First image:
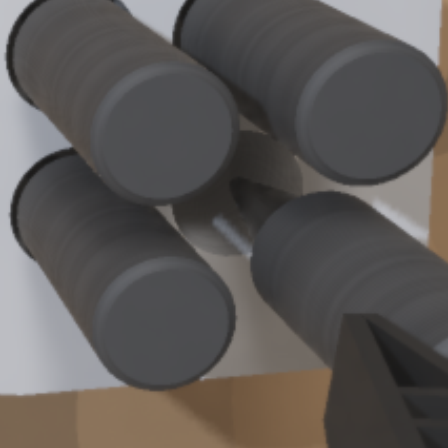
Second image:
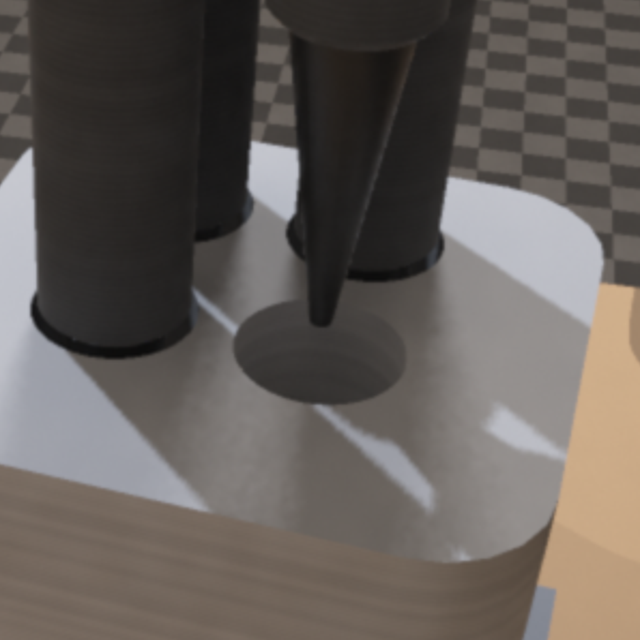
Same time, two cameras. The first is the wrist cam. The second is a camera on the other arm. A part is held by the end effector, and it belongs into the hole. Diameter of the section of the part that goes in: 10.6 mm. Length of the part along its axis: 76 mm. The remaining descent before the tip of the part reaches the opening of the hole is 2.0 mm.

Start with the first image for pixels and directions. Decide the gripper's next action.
It's lined up and straight, so slide it straight in.
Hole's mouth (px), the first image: (237, 194)
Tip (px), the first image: (237, 185)
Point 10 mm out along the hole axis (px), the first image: (260, 215)
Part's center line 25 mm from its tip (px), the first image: (302, 241)
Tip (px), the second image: (320, 320)
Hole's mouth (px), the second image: (319, 350)
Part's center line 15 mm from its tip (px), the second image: (336, 177)
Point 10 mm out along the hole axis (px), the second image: (330, 258)
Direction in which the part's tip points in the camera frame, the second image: [-0.03, 0.76, 0.65]
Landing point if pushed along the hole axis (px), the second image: (318, 338)
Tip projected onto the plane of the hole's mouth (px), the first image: (233, 181)
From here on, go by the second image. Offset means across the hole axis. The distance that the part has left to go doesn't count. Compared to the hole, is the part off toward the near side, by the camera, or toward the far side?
Toward the far side, 1.7 mm.
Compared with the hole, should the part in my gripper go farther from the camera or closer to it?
It should go closer to the camera.
